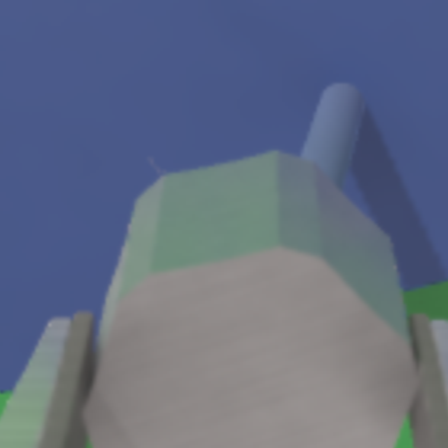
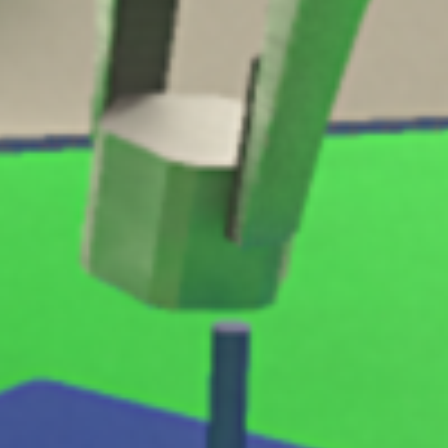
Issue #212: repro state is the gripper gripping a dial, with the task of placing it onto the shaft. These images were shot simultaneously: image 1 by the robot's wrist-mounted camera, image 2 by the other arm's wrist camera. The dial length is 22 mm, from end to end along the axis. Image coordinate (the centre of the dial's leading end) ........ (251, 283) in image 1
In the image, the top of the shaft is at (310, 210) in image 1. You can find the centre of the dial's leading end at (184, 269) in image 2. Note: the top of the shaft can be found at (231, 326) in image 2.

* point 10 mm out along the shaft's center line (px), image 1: (297, 252)
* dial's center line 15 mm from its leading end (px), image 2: (199, 174)
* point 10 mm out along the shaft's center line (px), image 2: (234, 260)
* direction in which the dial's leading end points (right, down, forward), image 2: [-0.16, 0.92, 0.36]
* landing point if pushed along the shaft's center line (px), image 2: (182, 321)
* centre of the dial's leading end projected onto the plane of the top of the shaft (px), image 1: (263, 248)
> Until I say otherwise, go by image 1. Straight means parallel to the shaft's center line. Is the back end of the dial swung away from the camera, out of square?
No
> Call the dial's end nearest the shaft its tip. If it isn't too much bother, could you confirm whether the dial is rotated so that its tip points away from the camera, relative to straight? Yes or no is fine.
Yes
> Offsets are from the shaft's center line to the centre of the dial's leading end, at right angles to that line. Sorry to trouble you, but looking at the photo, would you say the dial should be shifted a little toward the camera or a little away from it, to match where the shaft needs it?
toward
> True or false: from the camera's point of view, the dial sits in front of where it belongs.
False
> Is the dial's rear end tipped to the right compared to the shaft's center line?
yes
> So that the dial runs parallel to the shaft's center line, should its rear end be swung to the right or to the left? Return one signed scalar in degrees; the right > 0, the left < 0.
-9
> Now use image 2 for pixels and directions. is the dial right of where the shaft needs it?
no
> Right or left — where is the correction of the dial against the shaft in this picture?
Right
